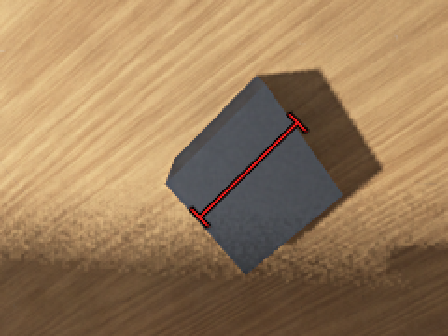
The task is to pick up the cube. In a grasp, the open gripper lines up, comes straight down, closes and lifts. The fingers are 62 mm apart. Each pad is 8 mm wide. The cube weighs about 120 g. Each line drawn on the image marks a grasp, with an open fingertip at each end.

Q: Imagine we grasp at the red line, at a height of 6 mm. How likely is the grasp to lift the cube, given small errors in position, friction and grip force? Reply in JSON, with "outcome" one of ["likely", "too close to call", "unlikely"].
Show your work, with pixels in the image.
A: Open fingertips: (199, 217) and (297, 122)
Way in: clear.
The fingers overlap it by 46 mm from their tips.
Width at the pads: 51 mm
Once gripped, the pads press on it head-on.
Weight: about 120 g
Center of mass: (251, 175), 1 mm horizontally from the middle of where it's gripped
The pads can hold that.
Answer: {"outcome": "likely"}
